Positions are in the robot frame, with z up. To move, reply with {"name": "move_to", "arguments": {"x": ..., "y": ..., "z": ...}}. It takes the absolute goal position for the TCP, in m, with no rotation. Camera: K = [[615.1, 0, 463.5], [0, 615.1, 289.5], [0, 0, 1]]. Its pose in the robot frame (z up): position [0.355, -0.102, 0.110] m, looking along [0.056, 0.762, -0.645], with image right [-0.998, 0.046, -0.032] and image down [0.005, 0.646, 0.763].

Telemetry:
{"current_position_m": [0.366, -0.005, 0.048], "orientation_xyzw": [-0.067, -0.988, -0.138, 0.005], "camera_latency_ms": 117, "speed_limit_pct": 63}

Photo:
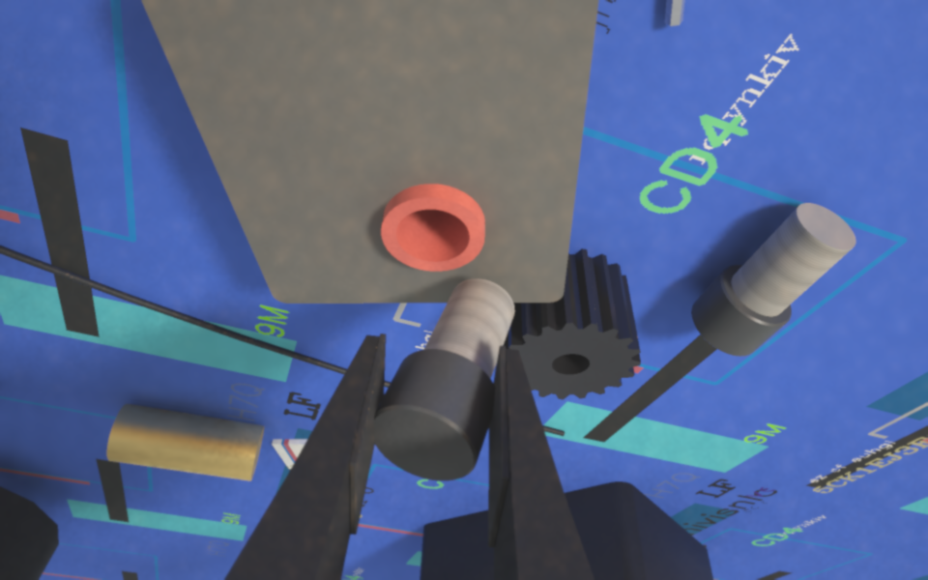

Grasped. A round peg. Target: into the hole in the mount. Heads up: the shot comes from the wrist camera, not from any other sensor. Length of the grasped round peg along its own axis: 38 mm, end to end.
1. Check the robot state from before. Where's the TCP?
[0.366, -0.005, 0.048]

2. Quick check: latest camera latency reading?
117 ms

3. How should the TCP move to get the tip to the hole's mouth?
{"name": "move_to", "arguments": {"x": 0.375, "y": -0.023, "z": 0.046}}
